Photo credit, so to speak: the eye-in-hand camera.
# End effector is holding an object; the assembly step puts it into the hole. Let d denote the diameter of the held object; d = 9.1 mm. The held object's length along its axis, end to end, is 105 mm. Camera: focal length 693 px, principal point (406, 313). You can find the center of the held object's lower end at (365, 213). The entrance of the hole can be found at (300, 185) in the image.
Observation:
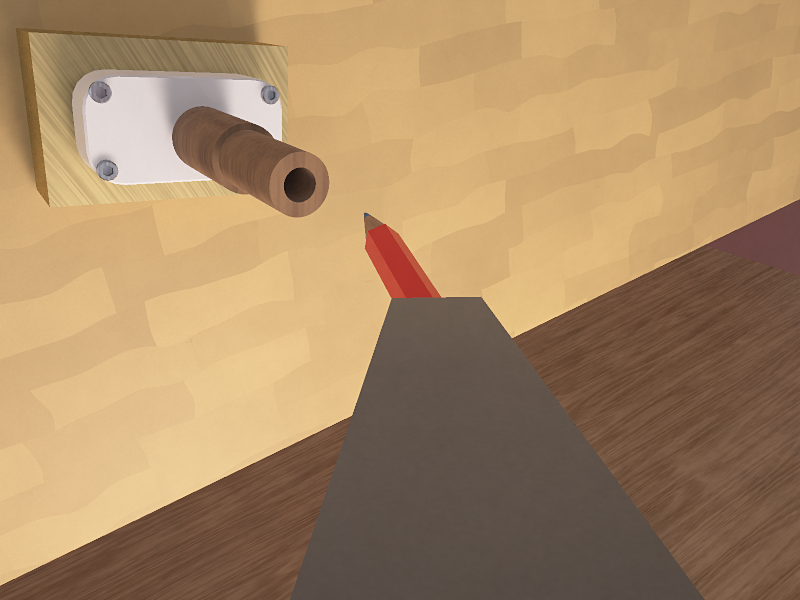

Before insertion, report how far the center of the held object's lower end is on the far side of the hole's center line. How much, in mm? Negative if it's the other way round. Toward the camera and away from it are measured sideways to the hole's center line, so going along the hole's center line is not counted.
14.8

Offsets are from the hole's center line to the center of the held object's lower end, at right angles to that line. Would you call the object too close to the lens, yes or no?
No

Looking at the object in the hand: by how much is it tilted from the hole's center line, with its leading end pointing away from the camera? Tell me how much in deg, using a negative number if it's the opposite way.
15.3

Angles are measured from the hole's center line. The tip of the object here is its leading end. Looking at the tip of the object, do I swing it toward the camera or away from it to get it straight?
Toward

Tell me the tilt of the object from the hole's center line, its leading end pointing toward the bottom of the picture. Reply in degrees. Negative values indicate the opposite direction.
-12.6

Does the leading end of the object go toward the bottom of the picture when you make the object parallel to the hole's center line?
yes
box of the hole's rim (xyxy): [283, 167, 315, 202]
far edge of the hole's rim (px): (314, 191)
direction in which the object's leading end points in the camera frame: [-0.25, -0.46, 0.85]

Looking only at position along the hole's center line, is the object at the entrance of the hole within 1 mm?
no
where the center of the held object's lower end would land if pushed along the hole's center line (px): (342, 203)
